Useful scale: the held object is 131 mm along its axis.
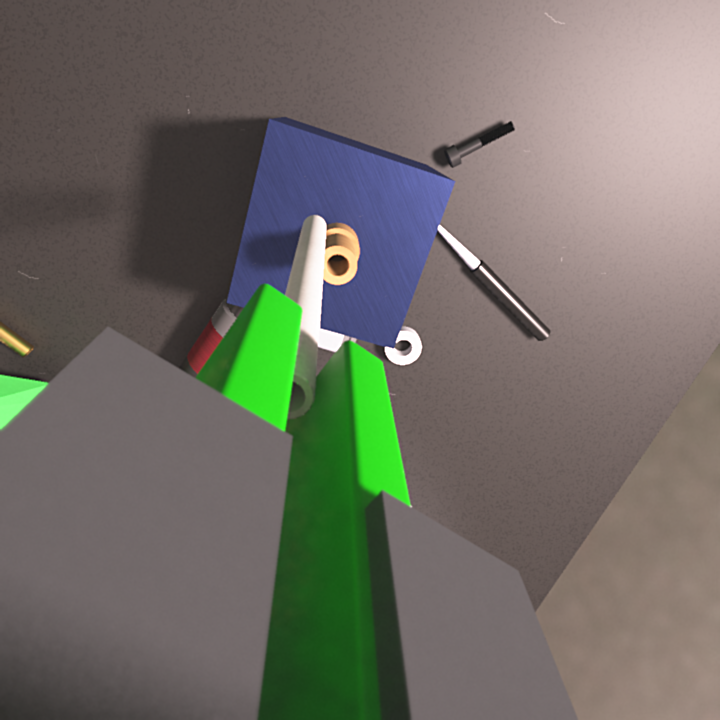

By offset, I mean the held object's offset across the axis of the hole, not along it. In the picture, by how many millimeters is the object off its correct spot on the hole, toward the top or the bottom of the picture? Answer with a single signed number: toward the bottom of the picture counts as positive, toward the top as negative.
-17 mm
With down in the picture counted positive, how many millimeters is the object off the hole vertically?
-17 mm
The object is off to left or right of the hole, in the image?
Left
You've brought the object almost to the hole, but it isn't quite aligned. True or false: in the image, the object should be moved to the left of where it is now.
False
